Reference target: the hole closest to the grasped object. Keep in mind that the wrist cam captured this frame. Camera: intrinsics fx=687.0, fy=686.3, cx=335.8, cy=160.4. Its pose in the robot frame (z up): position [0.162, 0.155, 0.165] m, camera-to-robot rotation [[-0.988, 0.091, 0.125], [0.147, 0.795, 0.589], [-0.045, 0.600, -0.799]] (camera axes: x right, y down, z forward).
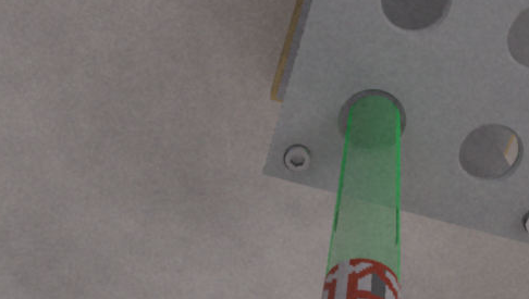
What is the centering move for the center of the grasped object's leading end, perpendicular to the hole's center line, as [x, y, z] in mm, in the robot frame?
[0.5, 1.3, 0.3]

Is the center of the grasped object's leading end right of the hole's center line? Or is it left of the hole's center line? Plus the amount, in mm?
1 mm right

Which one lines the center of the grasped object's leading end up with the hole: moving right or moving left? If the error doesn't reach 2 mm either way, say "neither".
neither

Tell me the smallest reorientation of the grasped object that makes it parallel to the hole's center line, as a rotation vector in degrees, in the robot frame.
[5, -6, -1]

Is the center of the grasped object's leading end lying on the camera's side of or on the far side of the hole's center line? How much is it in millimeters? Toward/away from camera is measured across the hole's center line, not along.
1 mm to the camera's side

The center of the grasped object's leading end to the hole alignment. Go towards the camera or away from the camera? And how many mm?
1 mm away

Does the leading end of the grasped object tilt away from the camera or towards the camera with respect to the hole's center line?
towards

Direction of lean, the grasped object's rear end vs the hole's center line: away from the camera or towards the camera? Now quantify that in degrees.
5° away

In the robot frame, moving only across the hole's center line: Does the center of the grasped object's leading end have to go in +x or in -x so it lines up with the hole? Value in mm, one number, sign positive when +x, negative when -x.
1

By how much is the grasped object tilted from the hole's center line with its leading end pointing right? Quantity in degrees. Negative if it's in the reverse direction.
7

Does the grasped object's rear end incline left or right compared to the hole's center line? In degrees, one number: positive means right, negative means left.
-7
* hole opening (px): (372, 121)
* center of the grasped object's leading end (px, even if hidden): (374, 116)
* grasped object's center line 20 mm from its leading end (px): (370, 174)
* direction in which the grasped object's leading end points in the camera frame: [0.08, -0.51, 0.85]
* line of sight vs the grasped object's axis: 27°
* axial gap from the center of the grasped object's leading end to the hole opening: 1 mm
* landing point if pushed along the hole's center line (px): (374, 114)
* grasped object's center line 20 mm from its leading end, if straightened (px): (382, 162)
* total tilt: 8°
